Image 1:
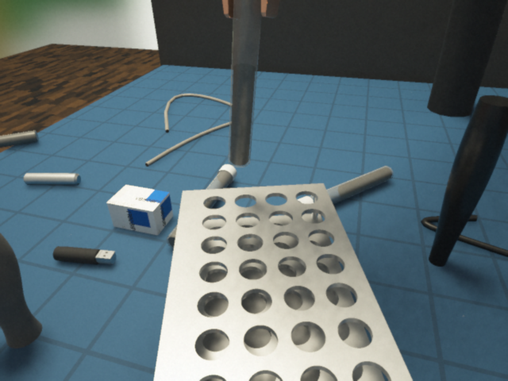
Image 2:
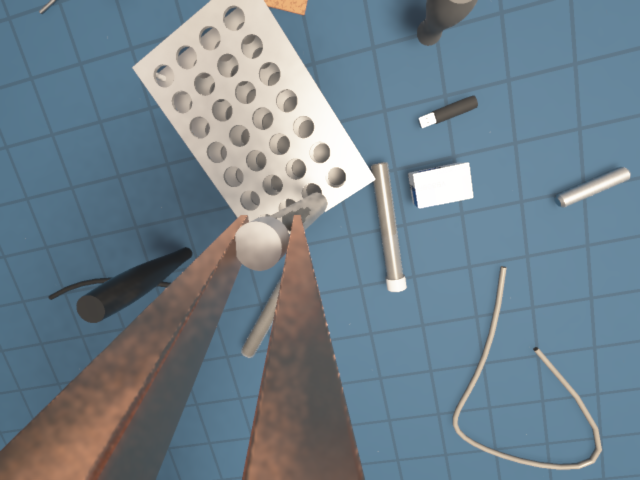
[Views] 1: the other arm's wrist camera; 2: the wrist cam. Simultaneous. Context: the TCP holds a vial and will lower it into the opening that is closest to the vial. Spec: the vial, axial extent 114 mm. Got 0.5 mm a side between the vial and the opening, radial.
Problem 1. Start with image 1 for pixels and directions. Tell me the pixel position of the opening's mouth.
(245, 200)
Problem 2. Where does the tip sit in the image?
(239, 162)
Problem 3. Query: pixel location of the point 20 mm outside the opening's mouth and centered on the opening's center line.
(244, 176)
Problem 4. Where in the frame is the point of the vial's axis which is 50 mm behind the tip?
(243, 89)
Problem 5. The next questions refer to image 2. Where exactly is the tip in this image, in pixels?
(317, 203)
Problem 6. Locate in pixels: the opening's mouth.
(311, 193)
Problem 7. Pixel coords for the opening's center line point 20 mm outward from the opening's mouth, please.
(308, 196)
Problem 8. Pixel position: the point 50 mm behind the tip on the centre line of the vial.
(300, 215)
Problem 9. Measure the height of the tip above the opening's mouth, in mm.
27.1 mm
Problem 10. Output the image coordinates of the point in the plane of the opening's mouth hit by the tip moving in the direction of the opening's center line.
(320, 198)
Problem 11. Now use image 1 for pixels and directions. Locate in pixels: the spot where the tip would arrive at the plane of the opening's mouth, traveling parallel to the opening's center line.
(240, 195)
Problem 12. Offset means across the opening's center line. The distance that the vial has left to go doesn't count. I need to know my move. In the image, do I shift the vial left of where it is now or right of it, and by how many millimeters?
Right of it, 3.5 mm
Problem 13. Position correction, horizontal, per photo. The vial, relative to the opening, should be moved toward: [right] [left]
Right
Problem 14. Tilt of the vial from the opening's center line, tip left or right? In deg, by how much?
Left, 5°
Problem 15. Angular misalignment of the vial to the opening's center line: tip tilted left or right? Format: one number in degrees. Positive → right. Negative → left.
-5
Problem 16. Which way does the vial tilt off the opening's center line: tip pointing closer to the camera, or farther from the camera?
Farther
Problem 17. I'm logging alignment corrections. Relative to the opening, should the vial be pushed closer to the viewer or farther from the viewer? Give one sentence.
It should be pushed closer to the viewer.
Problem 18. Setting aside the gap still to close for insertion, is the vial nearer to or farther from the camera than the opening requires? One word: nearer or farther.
farther
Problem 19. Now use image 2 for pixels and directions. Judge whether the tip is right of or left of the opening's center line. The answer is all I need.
Right
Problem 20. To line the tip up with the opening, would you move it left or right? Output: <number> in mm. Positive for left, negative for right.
6.5
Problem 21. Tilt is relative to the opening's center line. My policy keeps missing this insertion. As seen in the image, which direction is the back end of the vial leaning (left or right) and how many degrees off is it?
Left, 5 degrees
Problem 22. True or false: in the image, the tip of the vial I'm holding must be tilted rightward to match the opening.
False
